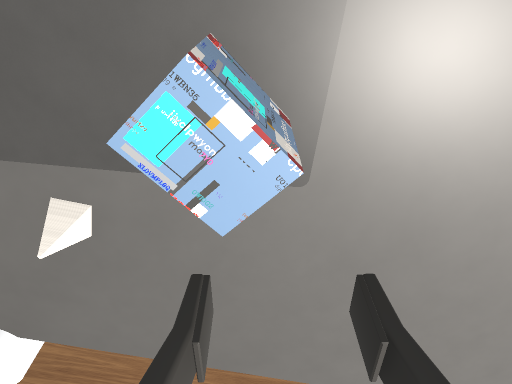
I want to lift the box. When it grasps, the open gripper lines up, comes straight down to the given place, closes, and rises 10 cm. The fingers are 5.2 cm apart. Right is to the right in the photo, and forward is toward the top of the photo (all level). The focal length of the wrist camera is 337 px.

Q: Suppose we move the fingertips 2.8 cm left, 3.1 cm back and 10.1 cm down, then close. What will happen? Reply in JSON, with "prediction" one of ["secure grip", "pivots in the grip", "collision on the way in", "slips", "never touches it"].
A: {"prediction": "slips"}

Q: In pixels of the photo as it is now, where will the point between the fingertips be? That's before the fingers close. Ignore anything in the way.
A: (228, 211)
